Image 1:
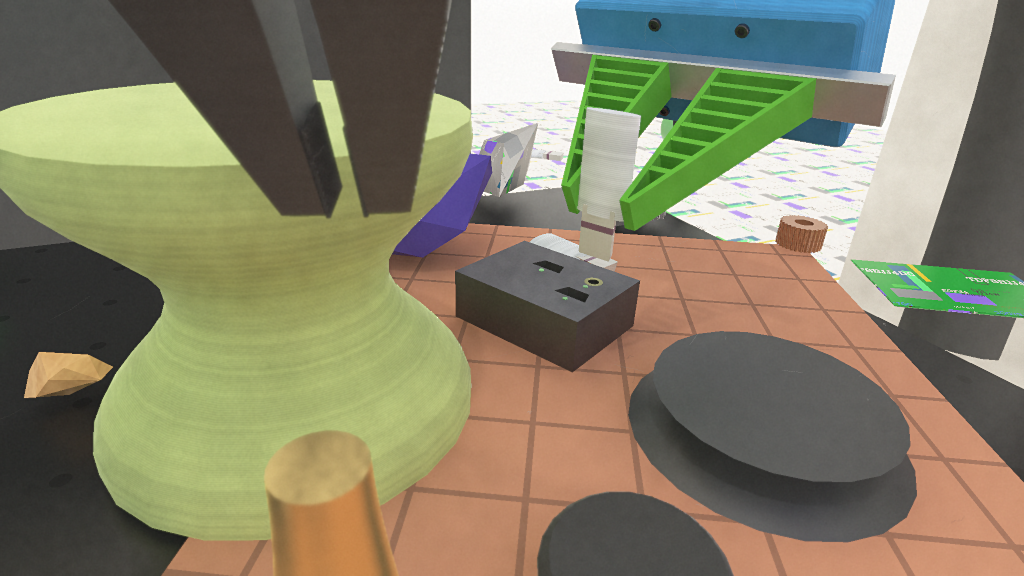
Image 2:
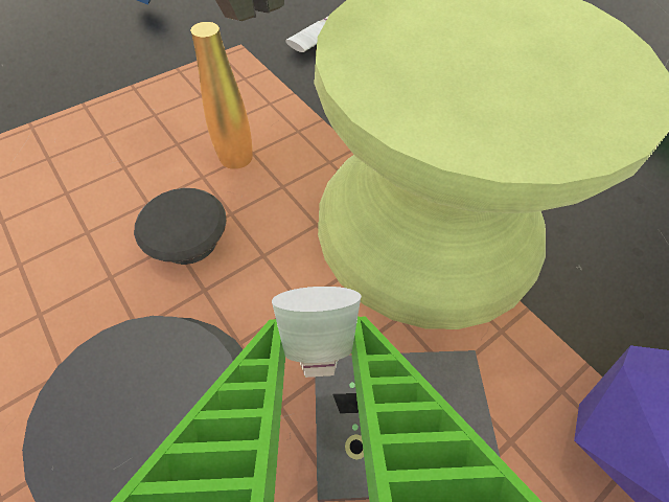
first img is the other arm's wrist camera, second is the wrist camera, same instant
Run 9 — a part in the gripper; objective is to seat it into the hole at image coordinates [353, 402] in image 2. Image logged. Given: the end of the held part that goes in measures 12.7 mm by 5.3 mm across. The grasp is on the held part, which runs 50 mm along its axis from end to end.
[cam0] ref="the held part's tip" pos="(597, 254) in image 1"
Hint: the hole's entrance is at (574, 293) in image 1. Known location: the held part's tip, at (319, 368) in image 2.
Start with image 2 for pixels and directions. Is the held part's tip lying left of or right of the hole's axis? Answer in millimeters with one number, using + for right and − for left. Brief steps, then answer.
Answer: Tip at (319, 368), hole at (353, 402)
Gap along the axis ≈ 22.4 mm
Pushed straight in, it lands at (319, 387)
Its miss has a component of 33.6 px left
Scale that way ≈ 2.75 px/mm
Offset = 33.6 / 2.75 = 12.2 mm
So: -12.2
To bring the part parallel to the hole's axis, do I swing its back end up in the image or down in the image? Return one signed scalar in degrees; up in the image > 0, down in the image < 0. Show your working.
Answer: Tip at (319, 368)
50 mm back along its center line: (316, 299)
If it were straight, that would be at (316, 299)
The difference has a component of 0.0 px up in the image
At about 4.13 px/mm, that's 0.0 / 4.13 = 0.0 mm
Its back end leans asin(0.0 / 50) = 0° that way
So: 0
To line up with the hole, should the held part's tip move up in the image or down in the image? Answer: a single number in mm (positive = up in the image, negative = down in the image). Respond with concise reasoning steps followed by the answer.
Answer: Tip at (319, 368), hole at (353, 402)
Gap along the axis ≈ 22.4 mm
Pushed straight in, it lands at (319, 387)
Its miss has a component of 15.6 px up in the image
Scale that way ≈ 2.84 px/mm
Offset = 15.6 / 2.84 = 5.5 mm
So: -5.5
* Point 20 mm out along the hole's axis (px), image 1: (578, 247)
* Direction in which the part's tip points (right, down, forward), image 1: [-0.04, 0.89, 0.45]
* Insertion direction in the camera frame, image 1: [-0.04, 0.89, 0.45]
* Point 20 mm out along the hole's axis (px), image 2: (357, 388)
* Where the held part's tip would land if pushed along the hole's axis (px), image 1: (591, 309)
